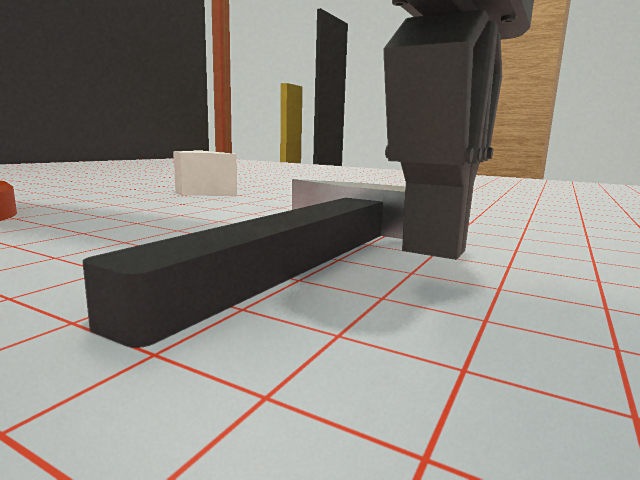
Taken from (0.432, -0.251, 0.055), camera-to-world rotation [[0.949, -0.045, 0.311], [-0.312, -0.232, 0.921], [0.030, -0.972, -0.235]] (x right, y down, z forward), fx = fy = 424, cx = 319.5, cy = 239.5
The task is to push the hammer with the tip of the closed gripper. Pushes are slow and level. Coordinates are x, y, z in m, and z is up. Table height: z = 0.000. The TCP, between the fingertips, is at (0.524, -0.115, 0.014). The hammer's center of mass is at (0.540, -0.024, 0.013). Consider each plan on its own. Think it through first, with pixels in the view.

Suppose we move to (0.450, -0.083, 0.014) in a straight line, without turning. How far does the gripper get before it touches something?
Path of the gripper's tip: (433, 250) to (228, 239)
Height above the table: 0.014 m to 0.014 m
After 0.043 m, a finger hits the hammer at (290, 244).
Answer: About 0.043 m

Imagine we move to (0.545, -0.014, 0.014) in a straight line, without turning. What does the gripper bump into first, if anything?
Path of the gripper's tip: (433, 250) to (371, 207)
Height above the table: 0.014 m to 0.014 m
After 0.064 m, a finger hits the hammer at (365, 218).
Answer: The hammer

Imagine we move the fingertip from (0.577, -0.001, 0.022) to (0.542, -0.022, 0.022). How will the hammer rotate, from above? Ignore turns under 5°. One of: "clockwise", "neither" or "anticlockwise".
Center of mass: (371, 211)
Path: (408, 190) to (373, 195)
Looking along the push, its line passes 0.001 m right of the center of mass.
That leaves almost no lever to turn it.
Answer: neither

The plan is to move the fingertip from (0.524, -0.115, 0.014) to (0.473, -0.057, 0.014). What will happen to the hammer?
Center of mass: (371, 211)
Path: (433, 250) to (270, 225)
Looking along the push, its line passes 0.073 m left of the center of mass.
Pushing on the left turns it clockwise.
Answer: It slides, and turns clockwise by about 25° (seen from above).

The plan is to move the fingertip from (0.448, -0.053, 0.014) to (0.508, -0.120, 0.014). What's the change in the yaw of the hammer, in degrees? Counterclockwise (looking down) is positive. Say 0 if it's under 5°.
Center of mass: (371, 211)
Path: (216, 224) to (401, 255)
Looking along the push, its line passes 0.088 m right of the center of mass.
Pushing on the right turns it counterclockwise.
Answer: 42
